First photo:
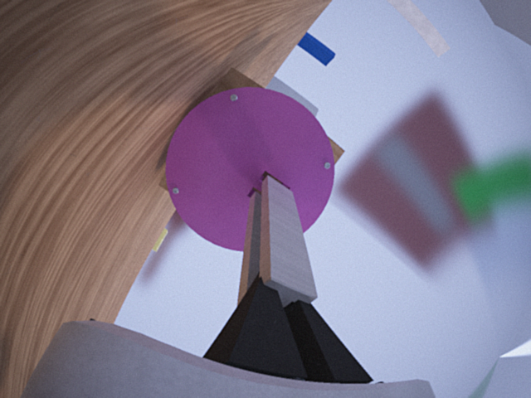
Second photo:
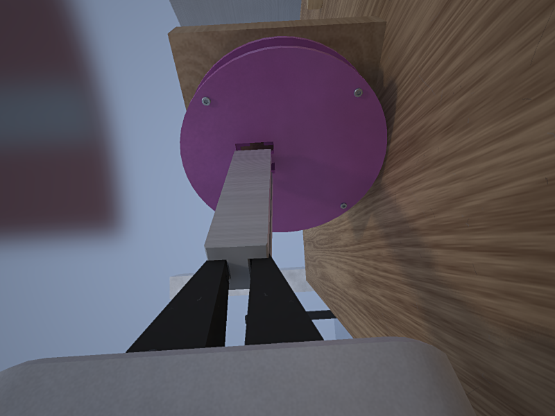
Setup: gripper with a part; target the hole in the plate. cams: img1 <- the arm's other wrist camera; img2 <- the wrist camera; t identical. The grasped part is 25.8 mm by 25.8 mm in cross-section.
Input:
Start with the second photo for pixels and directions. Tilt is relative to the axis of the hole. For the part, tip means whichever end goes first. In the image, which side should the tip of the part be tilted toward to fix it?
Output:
Left

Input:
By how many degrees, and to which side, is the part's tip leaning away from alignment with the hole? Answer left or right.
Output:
2.6 degrees, right

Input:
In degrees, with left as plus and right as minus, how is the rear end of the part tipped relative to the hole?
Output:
+2.6°

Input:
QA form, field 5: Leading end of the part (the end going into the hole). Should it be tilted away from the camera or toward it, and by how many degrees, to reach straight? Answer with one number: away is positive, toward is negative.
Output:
-8.3°
